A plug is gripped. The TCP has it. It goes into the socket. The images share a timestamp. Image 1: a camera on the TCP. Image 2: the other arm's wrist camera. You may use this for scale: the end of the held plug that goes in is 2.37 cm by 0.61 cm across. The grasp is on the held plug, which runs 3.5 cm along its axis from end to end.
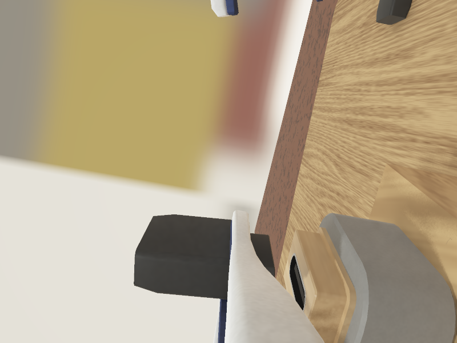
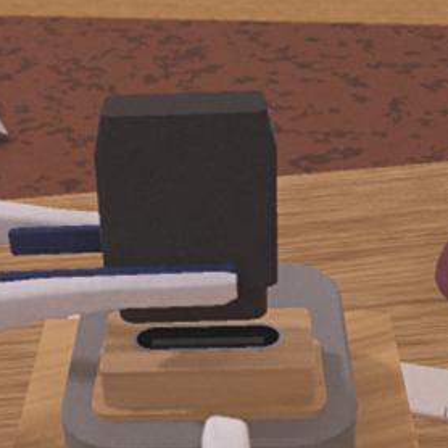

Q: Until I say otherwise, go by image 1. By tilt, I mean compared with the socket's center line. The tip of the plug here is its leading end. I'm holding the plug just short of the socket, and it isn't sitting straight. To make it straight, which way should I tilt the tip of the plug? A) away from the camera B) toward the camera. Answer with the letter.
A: A
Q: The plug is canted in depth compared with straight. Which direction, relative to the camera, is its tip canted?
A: Toward the camera
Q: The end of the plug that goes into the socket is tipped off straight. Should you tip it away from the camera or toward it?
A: away
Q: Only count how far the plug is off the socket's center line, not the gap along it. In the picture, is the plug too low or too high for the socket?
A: It's too high in the picture.
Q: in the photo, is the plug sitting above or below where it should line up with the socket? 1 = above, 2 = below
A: 1
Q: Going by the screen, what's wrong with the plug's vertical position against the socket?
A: It's high
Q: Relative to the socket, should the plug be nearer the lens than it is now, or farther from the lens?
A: Farther
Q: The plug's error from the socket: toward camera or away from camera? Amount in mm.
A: Toward camera, 5 mm.
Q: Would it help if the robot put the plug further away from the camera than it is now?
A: Yes
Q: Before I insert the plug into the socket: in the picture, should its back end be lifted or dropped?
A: Lifted
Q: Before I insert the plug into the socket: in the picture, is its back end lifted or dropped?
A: Dropped
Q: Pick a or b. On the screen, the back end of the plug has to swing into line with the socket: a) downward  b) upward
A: b
